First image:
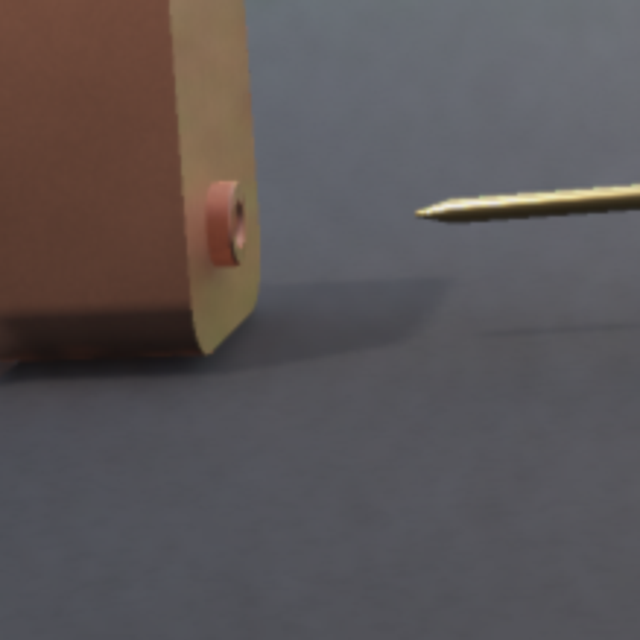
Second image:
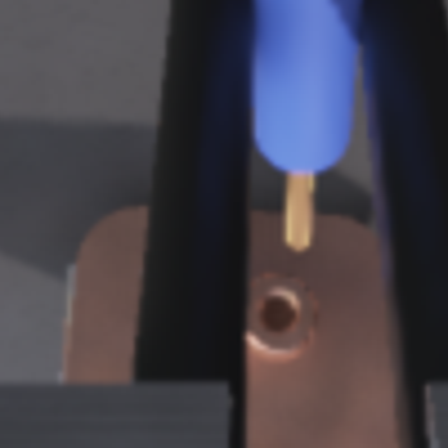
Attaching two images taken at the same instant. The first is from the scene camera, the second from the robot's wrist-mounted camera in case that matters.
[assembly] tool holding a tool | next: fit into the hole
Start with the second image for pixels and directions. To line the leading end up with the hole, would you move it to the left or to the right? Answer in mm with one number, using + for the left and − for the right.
0

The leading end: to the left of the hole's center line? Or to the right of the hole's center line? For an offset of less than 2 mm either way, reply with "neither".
neither

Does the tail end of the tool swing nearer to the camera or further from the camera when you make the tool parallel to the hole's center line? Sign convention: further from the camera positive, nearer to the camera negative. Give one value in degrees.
2

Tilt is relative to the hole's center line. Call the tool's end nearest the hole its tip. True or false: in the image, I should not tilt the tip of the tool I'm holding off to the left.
False

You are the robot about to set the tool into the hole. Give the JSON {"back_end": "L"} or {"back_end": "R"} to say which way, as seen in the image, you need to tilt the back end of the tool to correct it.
{"back_end": "R"}
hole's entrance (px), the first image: (239, 223)
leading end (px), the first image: (414, 214)
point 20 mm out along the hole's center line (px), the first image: (403, 215)
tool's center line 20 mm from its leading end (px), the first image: (585, 202)
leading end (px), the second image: (297, 249)
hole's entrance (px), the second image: (278, 311)
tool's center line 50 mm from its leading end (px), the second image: (304, 61)
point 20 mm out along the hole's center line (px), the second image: (295, 254)
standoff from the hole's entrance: 21 mm
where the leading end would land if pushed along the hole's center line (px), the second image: (279, 311)
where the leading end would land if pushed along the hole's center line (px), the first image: (239, 223)

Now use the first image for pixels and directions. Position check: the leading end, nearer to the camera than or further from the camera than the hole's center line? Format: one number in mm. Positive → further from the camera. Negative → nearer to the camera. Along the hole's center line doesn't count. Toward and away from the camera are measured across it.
0
